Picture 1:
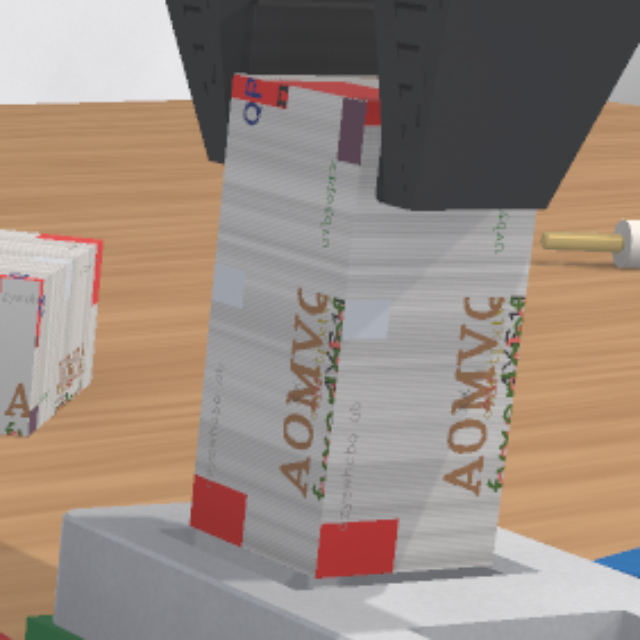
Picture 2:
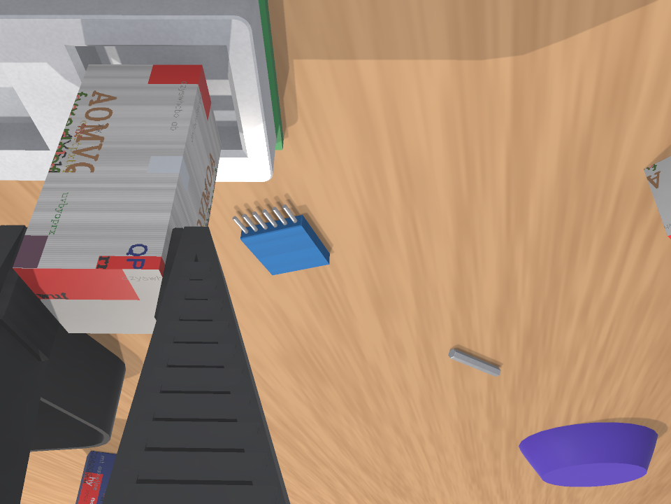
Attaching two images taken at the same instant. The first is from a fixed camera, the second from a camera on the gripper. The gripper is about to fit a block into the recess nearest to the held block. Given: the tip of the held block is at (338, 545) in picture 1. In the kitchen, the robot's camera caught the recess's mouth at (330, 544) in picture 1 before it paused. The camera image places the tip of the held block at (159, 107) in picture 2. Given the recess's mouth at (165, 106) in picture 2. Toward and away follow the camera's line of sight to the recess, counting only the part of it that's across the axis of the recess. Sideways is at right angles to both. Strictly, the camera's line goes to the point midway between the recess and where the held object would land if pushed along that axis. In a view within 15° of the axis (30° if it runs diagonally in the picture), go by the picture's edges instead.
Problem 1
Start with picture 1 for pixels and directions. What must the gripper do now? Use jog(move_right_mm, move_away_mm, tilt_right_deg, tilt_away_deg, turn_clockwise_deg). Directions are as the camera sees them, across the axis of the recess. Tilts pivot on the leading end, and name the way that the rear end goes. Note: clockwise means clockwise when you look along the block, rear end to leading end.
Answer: jog(-0.9, 0.9, 0, 0, 0)
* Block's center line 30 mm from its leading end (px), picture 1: (369, 271)
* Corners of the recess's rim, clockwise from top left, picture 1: (141, 519), (358, 506), (525, 569), (299, 586)
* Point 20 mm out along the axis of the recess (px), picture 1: (350, 363)
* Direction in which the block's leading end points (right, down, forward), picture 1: [-0.07, 0.96, 0.28]
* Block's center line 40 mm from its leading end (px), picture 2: (120, 260)
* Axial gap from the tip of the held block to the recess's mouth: 0 mm
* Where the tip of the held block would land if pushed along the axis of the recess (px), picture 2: (160, 107)
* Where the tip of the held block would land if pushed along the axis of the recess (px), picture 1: (338, 546)
